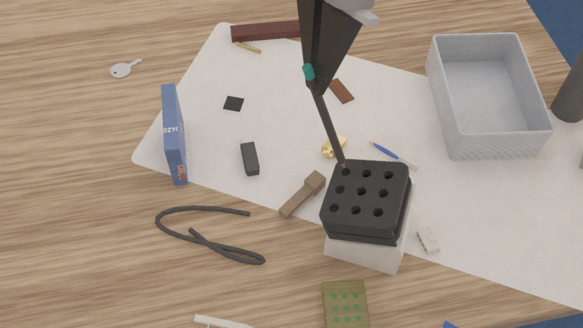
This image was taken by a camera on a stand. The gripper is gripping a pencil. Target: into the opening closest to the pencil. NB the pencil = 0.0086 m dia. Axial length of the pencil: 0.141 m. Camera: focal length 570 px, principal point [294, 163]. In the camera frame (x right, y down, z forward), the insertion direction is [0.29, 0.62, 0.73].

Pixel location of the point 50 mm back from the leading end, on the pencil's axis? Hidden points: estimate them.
[332, 135]

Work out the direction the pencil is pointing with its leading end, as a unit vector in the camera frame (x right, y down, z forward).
[0.29, 0.62, 0.73]

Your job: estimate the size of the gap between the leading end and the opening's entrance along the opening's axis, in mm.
7.4 mm

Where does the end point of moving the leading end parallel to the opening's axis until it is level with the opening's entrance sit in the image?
[345, 171]
